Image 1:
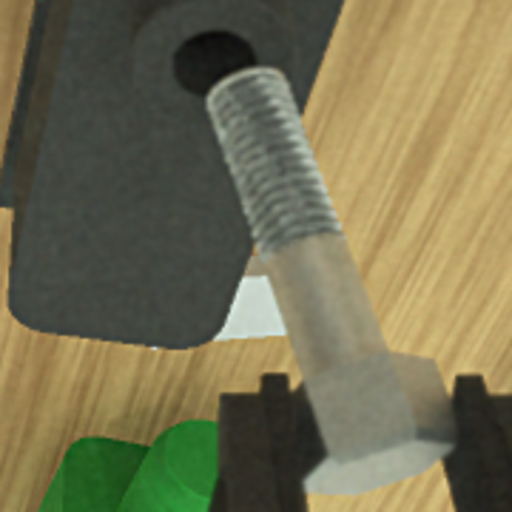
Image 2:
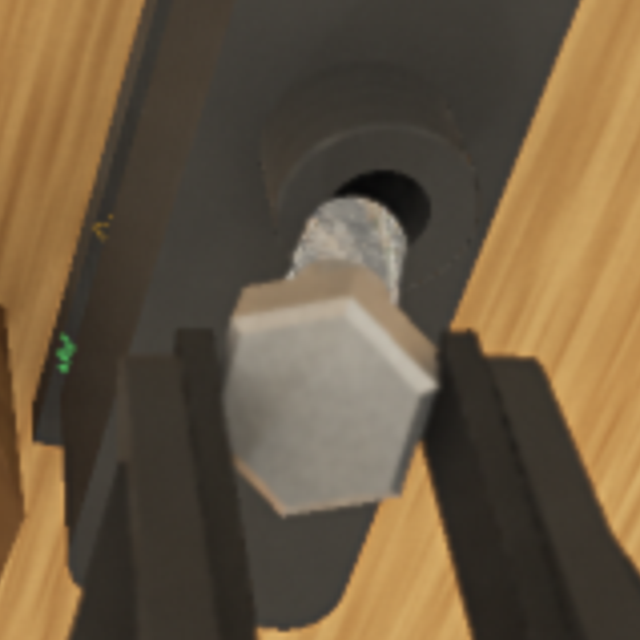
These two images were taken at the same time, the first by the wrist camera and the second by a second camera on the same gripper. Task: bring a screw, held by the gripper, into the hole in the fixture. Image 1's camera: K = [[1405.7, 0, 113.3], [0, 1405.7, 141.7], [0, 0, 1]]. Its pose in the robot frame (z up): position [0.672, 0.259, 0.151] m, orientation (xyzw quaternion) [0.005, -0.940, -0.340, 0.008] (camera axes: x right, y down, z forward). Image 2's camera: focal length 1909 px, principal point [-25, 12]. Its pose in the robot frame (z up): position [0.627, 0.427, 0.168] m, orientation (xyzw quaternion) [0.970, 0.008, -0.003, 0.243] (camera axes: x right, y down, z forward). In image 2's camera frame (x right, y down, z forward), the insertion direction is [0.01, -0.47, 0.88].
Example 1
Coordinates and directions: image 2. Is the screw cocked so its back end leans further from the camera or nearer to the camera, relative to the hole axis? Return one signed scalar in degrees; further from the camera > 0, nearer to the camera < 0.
-22.9
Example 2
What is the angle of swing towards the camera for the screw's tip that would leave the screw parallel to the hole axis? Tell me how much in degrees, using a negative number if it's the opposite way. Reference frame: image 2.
+22.9
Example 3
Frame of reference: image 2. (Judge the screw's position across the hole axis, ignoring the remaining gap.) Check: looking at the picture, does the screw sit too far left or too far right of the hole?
Too far left
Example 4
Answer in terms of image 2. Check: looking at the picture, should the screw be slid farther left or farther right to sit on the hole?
Farther right
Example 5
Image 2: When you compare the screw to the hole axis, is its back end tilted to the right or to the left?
left
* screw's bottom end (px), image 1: [245, 89]
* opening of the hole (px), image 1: [214, 64]
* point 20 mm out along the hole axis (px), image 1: [229, 201]
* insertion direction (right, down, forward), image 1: [-0.01, -0.64, 0.77]
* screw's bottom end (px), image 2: [353, 244]
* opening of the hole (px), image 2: [378, 214]
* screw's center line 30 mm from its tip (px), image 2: [325, 367]
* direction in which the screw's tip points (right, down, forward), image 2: [0.25, -0.14, 0.96]
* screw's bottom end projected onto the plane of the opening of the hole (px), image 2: [344, 214]
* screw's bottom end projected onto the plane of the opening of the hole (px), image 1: [241, 64]
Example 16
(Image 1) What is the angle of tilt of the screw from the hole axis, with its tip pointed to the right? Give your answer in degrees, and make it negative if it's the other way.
-10.8
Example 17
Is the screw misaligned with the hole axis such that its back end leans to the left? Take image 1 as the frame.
no
